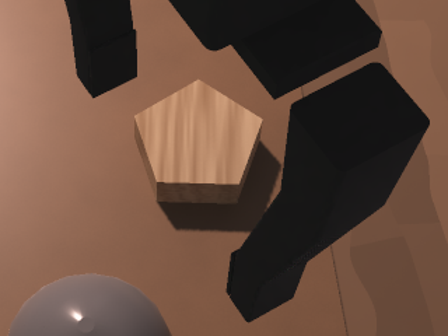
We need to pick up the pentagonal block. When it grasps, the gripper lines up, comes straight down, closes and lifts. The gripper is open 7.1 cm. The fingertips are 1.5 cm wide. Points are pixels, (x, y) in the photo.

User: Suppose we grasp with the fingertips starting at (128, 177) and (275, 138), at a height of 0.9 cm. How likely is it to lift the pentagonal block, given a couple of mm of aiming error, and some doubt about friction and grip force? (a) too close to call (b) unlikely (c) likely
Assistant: c
